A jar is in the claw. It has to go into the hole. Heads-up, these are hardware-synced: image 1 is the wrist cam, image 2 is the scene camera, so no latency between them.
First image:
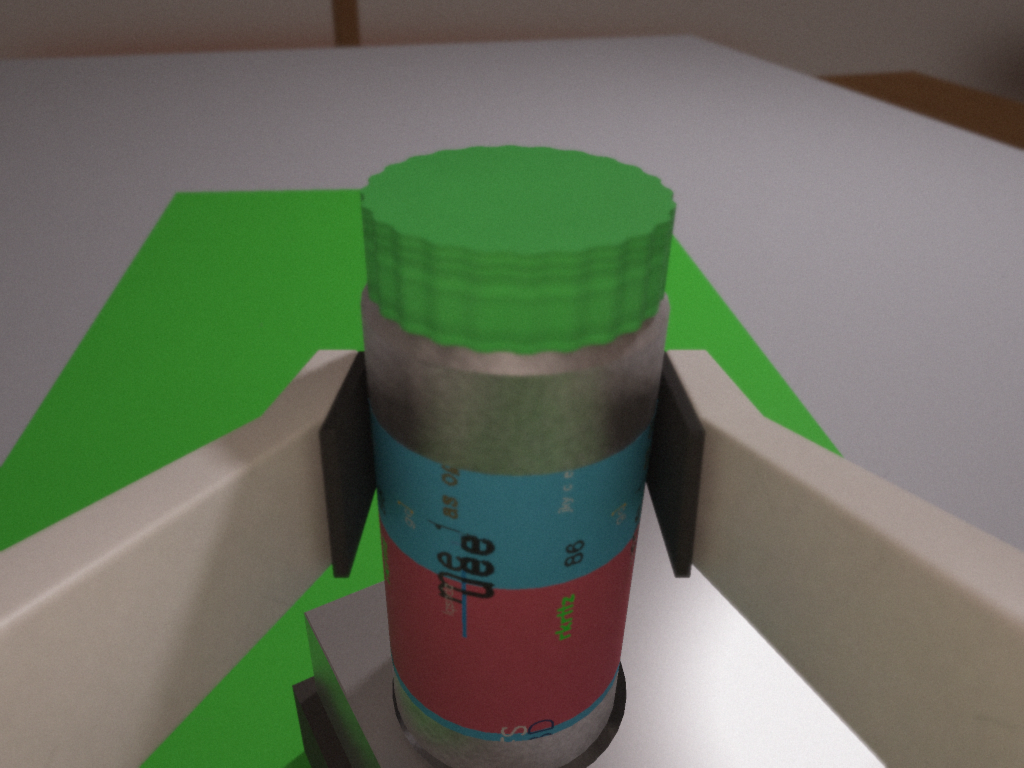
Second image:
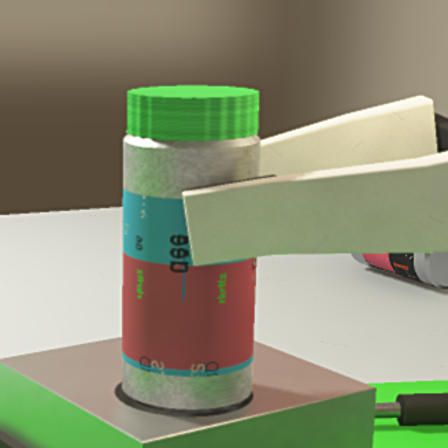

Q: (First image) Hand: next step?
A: It's lined up and straight, so slide it straight in.
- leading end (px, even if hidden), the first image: x=505, y=681
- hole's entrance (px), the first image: x=509, y=679
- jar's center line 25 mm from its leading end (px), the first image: x=507, y=585
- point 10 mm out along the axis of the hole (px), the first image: x=511, y=643
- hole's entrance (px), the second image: x=183, y=392
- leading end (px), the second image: x=186, y=392
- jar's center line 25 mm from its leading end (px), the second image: x=187, y=315
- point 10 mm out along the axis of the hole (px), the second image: x=184, y=361
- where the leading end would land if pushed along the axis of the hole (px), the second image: x=186, y=393
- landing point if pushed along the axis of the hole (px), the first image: x=505, y=682
